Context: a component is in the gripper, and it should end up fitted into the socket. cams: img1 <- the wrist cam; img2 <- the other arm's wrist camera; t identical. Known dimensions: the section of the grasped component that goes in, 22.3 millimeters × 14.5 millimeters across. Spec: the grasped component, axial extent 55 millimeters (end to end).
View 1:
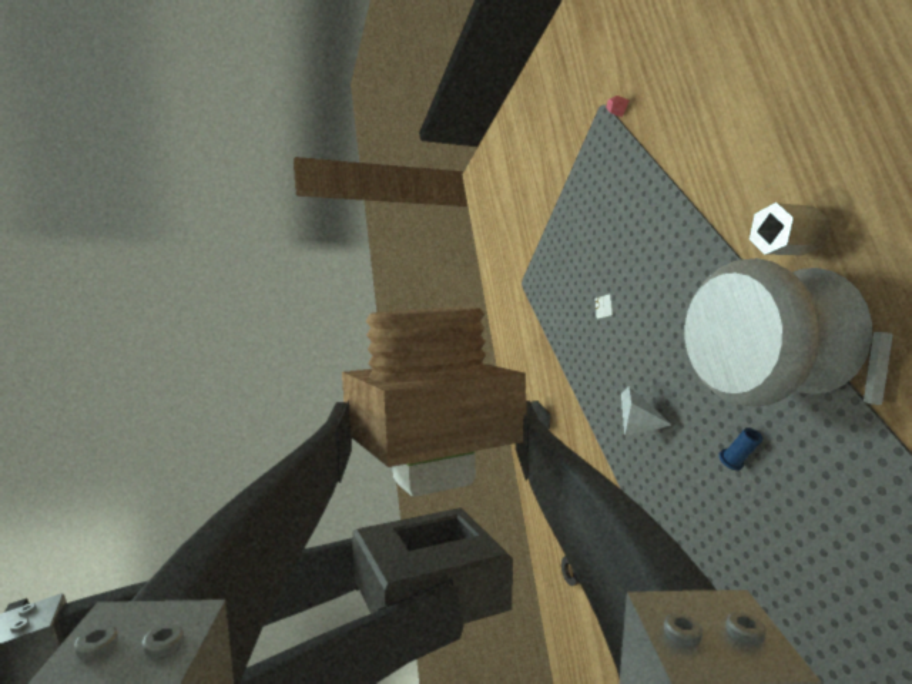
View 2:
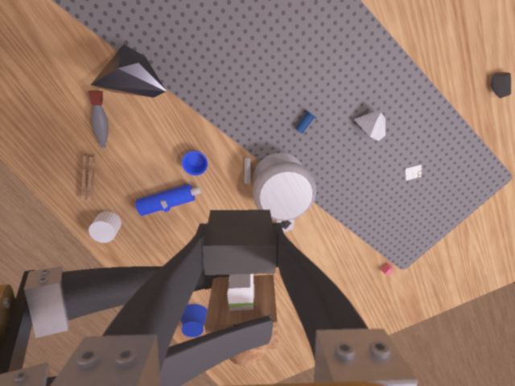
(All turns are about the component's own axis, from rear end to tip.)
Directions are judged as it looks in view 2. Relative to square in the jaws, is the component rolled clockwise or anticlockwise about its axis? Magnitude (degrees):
24.3° clockwise

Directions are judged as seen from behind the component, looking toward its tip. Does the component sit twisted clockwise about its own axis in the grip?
No

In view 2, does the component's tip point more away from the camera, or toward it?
Toward
